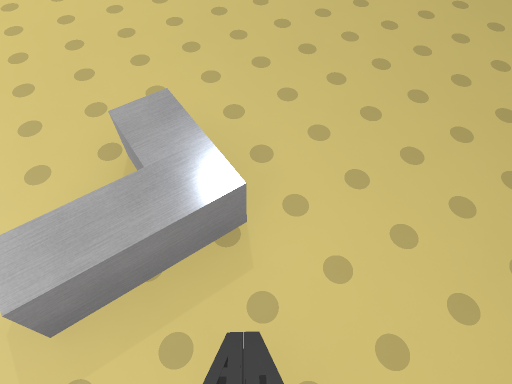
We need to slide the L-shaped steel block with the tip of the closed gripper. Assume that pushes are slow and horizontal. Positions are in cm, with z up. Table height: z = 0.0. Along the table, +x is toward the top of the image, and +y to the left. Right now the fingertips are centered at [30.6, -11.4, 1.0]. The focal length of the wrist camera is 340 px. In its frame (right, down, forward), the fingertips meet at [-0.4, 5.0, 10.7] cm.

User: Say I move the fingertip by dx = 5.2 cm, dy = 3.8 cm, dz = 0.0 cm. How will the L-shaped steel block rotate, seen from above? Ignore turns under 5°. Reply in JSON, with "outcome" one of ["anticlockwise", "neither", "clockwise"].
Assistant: {"outcome": "neither"}

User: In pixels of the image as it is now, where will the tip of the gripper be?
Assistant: [150, 210]

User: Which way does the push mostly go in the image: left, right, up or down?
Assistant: up

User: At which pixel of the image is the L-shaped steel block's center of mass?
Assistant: [144, 202]

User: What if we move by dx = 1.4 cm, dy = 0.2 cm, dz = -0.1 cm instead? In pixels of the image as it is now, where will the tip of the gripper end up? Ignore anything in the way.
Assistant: [238, 308]

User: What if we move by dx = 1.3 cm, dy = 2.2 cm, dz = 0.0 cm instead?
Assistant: [178, 311]
